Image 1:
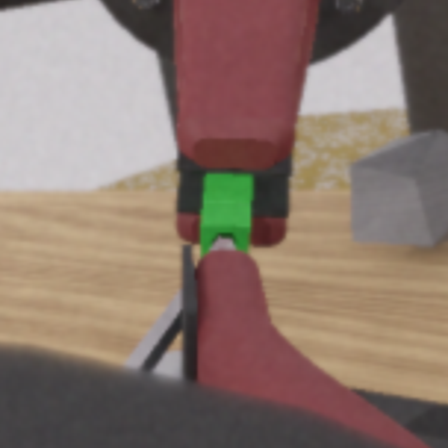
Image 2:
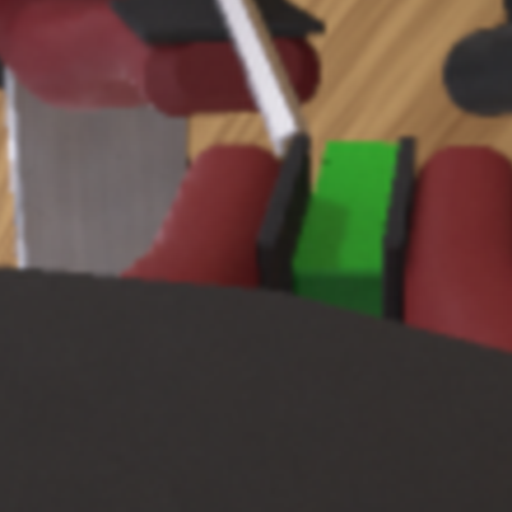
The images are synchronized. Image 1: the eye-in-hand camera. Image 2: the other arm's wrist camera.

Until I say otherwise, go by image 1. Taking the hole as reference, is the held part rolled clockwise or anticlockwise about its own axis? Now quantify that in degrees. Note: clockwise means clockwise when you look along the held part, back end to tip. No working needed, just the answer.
0 degrees
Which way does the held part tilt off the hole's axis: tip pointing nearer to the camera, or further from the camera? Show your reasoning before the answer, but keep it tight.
Tip at [224, 248]
30 mm back along its center line: [151, 350]
If it were straight, that would be at [212, 431]
The difference has a component of 61.5 px nearer to the camera
At about 6.82 px/mm, that's 61.5 / 6.82 = 9.0 mm
Its back end leans asin(9.0 / 30) = 17° that way, so its tip points further from the camera
Answer: Further
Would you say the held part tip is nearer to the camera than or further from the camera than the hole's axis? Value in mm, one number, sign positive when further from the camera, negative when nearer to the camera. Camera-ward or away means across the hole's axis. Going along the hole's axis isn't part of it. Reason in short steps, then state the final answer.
Image 1: tip at [224, 248], hole at [224, 243]
Image 2: tip at [295, 146], hole at [367, 183]
Let g be the gap along the axis, d the offset away from image 1's camera, and s the offset to the right in image 1
s ≈ 0.0 mm
In image 1 it looks 0.6 mm out along the axis: 0.63 g + 0.78 d = 0.6
In image 2 it looks -6.0 mm across the axis (right is positive): 0.98 d + 0.22 s = -6.0
Solving: g = 8.5 mm, d = -6.1 mm
Answer: -6.1
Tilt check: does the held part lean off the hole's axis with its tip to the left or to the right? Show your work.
Tip at [224, 248]
30 mm back along its center line: [151, 350]
If it were straight, that would be at [212, 431]
The difference has a component of 64.8 px to the left
At about 9.86 px/mm, that's 64.8 / 9.86 = 6.6 mm
Its back end leans asin(6.6 / 30) = 13° that way, so its tip points to the right
Answer: Right
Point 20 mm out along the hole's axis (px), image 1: [217, 349]
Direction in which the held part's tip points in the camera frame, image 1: [0.33, -0.43, 0.84]
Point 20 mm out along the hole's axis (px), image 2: [384, 101]
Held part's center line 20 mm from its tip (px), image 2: [245, 28]
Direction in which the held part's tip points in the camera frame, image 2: [0.27, 0.58, -0.77]
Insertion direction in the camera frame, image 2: [-0.04, 0.41, -0.91]
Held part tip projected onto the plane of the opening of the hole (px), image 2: [283, 184]
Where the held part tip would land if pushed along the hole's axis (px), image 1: [227, 205]
